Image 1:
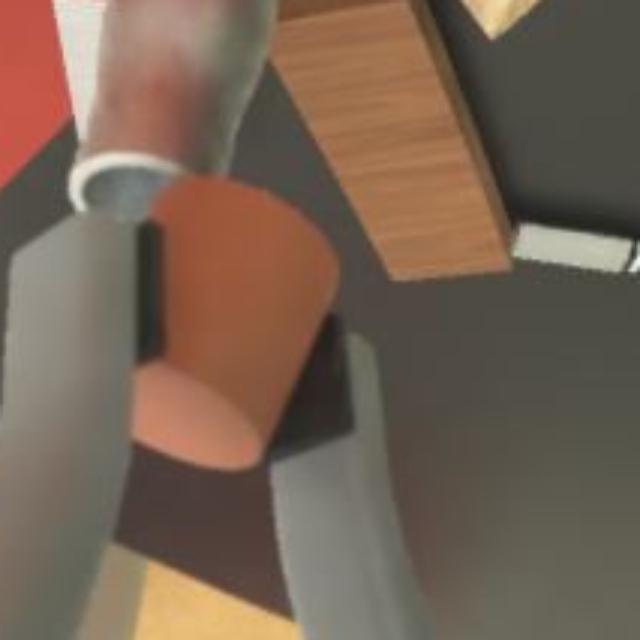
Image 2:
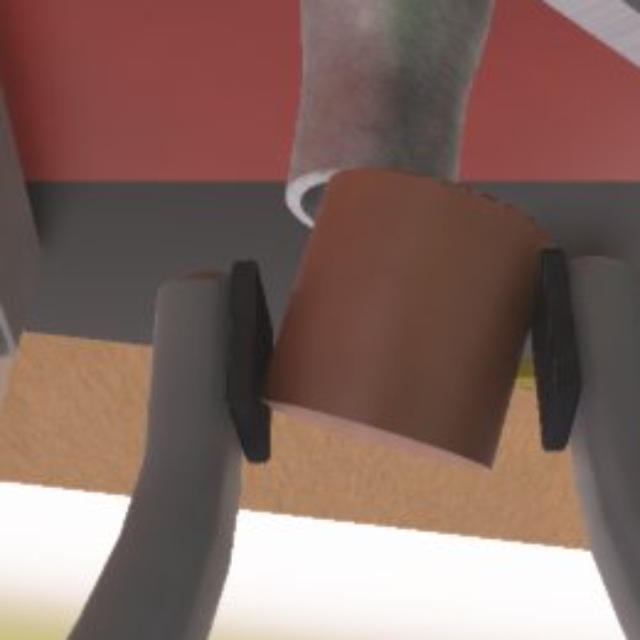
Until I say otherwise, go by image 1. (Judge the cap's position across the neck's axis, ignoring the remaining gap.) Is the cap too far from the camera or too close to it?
Too close to the camera, by 3.0 mm.
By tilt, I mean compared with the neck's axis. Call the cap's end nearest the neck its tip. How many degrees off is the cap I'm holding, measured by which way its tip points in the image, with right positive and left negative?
14.4°
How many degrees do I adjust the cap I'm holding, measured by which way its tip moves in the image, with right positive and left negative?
-14.4°
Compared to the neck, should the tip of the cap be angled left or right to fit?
Left.
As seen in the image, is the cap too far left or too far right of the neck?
Too far right
